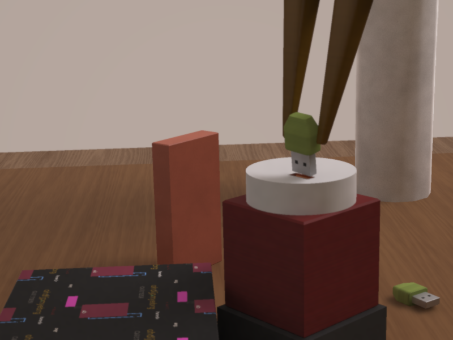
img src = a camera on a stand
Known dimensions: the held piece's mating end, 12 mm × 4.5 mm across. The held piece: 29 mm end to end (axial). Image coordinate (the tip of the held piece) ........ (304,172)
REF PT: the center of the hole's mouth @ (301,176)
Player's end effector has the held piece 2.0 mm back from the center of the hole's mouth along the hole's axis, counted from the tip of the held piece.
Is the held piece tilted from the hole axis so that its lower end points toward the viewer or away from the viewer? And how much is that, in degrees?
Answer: 10.4° away

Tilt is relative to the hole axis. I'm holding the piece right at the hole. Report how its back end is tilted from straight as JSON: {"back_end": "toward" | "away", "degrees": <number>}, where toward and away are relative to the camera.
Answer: {"back_end": "toward", "degrees": 10.4}

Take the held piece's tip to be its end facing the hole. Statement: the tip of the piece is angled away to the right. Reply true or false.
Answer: true

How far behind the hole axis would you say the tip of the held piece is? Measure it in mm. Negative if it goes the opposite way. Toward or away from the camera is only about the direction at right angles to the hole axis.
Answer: -0.9
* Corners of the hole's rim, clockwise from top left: (288,174), (295,172), (315,177), (307,179)
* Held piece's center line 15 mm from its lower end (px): (302,143)
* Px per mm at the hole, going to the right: 2.1
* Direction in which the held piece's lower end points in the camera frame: [0.10, 0.91, 0.41]
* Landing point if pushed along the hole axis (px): (304,176)
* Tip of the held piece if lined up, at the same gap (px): (301,172)
